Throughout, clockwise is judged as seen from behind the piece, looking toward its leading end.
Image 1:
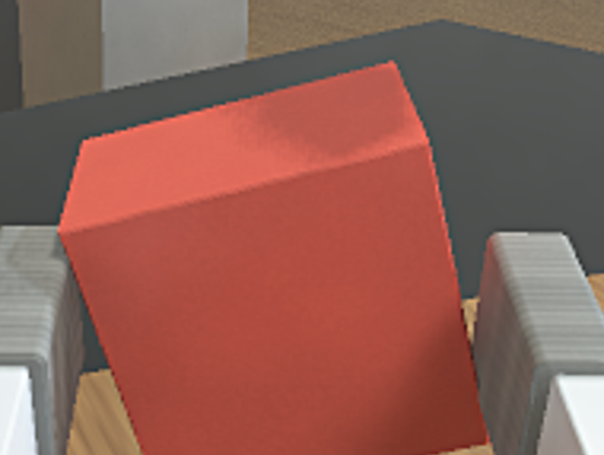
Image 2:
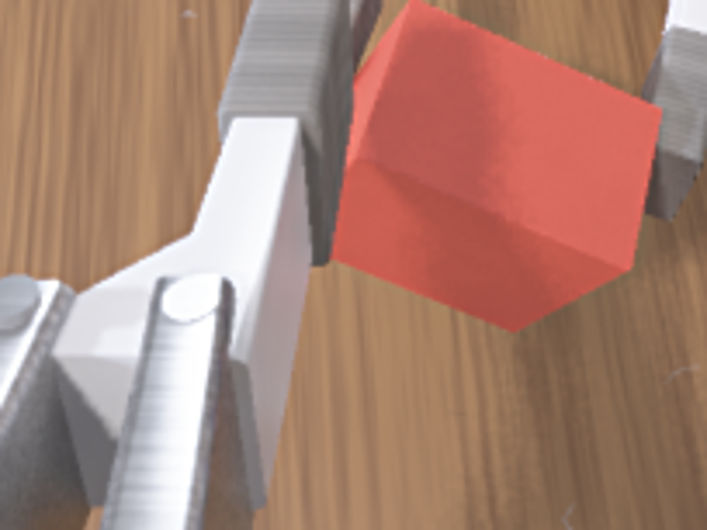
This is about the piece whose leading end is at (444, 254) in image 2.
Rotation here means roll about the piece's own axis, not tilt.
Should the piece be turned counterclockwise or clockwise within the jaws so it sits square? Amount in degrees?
16 deg clockwise
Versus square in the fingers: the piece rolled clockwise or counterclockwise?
Counterclockwise
